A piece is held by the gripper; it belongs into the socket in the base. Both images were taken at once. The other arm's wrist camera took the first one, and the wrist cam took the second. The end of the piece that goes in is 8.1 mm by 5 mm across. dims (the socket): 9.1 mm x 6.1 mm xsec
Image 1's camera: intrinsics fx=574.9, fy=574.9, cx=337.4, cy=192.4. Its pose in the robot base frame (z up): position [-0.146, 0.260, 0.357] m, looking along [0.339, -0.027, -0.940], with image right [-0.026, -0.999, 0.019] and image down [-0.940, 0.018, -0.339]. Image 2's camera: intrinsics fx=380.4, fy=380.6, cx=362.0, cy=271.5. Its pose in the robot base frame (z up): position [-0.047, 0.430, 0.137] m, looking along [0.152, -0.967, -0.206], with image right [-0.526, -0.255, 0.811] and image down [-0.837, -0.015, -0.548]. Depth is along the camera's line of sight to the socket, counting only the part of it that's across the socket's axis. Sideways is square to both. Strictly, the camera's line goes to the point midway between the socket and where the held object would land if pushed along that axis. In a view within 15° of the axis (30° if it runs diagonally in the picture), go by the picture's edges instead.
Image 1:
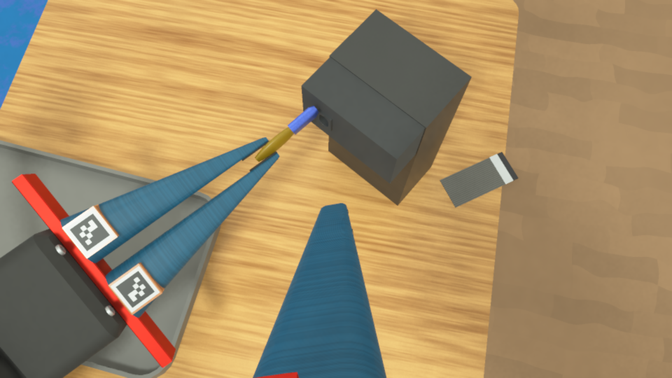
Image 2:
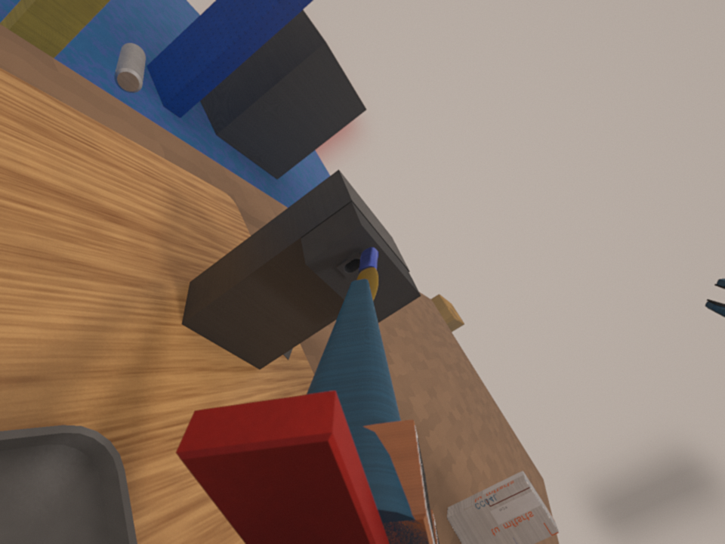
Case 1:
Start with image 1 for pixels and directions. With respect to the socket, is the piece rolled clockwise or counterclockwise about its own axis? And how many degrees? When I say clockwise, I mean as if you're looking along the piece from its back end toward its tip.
clockwise, 3°
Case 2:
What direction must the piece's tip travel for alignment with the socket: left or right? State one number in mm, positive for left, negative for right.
-7
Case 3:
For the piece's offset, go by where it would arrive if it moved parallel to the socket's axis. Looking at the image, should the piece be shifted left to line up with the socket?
No
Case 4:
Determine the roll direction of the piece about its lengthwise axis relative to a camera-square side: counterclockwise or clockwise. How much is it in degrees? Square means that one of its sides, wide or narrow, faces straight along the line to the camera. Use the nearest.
Can't tell exactly from this view: probably between 5° counterclockwise and 33° counterclockwise. I'd look again from closer, or from another side.
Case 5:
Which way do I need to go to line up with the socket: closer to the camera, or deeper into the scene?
Deeper into the scene.
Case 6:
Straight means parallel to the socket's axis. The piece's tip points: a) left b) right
b
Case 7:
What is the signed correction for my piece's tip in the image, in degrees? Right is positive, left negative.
-5°
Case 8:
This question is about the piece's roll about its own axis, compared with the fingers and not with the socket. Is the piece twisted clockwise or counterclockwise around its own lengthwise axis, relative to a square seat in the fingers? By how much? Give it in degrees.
counterclockwise, 19°
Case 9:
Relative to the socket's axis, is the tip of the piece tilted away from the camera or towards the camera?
towards
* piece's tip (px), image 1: [316, 109]
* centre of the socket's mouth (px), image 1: [323, 120]
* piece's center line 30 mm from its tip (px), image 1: [268, 149]
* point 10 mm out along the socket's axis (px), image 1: [310, 134]
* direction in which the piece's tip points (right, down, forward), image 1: [0.76, -0.65, 0.00]
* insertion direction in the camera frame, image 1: [0.65, -0.71, 0.27]
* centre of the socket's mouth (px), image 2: [353, 266]
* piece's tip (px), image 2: [369, 250]
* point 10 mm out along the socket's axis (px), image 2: [357, 279]
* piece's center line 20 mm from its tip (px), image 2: [366, 278]
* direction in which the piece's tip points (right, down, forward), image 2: [0.08, -0.61, 0.79]
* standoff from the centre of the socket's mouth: 2 mm
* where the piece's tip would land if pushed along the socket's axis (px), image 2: [369, 248]
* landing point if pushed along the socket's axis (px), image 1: [318, 106]
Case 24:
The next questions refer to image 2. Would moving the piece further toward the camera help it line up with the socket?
No
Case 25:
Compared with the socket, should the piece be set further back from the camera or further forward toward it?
Further back
